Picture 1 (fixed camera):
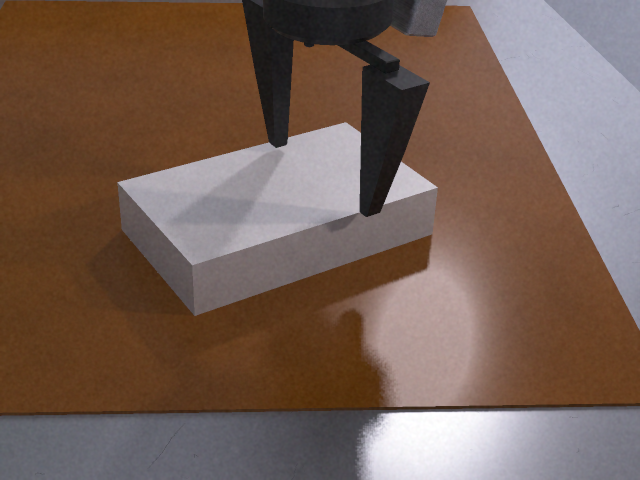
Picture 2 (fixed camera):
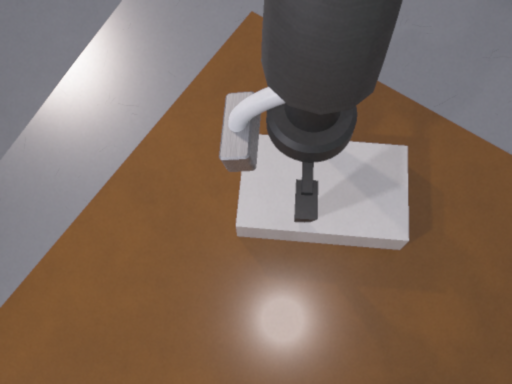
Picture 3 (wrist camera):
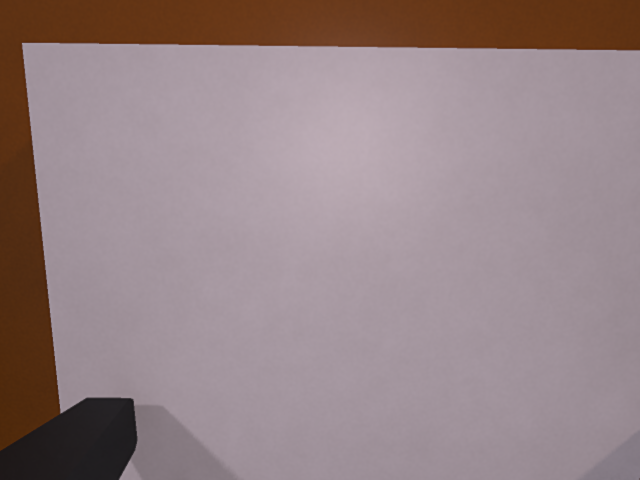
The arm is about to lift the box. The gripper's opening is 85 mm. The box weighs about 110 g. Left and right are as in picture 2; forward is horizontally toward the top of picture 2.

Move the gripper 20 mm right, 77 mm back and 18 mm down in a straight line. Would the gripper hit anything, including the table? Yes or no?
Yes
